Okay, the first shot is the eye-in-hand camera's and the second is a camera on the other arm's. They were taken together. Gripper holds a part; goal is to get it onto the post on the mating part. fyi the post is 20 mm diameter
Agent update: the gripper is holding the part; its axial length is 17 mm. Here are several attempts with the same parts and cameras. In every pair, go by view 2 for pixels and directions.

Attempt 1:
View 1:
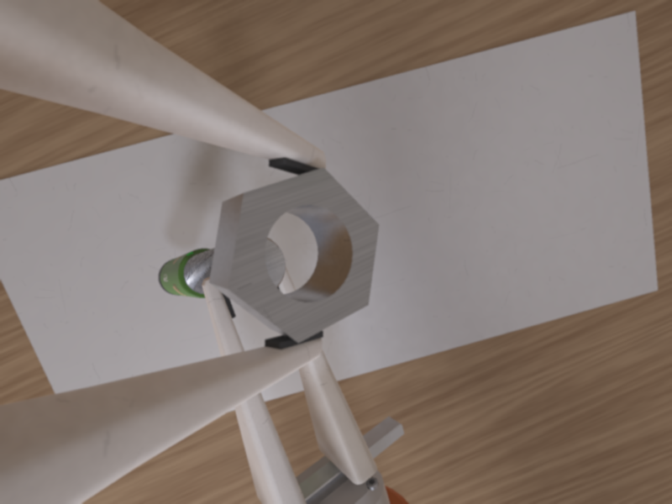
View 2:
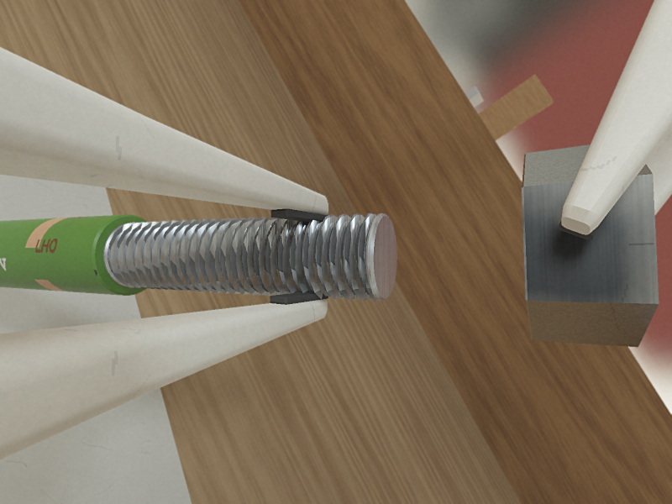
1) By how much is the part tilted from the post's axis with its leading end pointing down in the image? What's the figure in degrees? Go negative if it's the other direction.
2
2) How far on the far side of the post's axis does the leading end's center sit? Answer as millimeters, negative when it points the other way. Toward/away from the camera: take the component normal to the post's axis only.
3.0
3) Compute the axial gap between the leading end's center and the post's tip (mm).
28.0 mm

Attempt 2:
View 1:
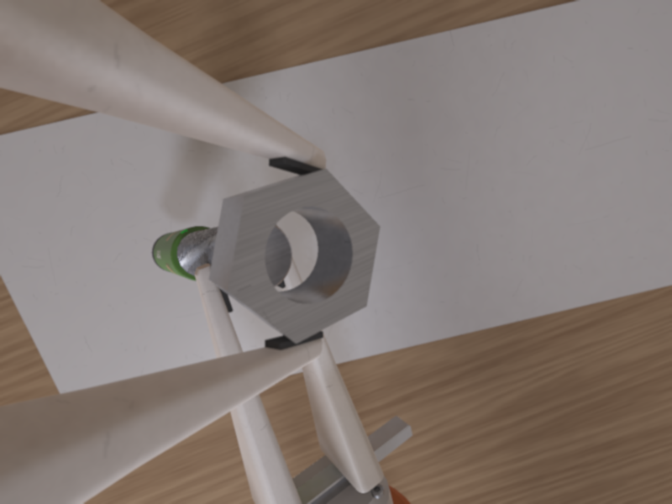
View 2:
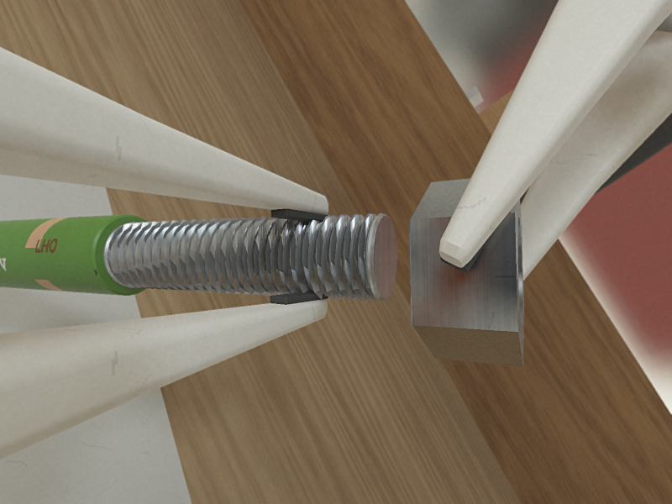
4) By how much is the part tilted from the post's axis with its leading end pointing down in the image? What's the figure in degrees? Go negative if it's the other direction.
1
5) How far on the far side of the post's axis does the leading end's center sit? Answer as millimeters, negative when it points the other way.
0.7
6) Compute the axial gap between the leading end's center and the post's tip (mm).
9.7 mm

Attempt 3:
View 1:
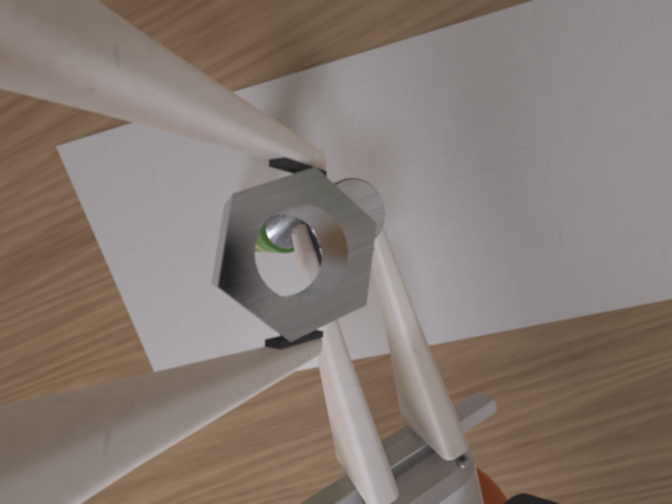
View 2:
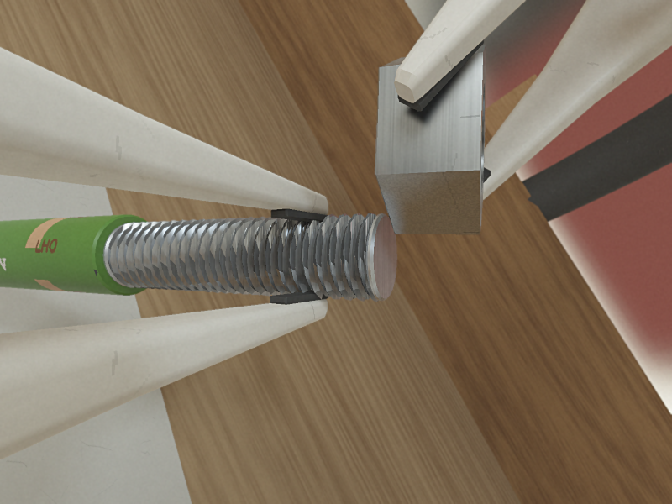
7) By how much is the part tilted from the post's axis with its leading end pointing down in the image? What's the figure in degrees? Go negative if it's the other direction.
-2
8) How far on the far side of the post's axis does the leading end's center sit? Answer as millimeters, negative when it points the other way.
0.0
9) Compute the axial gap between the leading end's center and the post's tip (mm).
3.0 mm
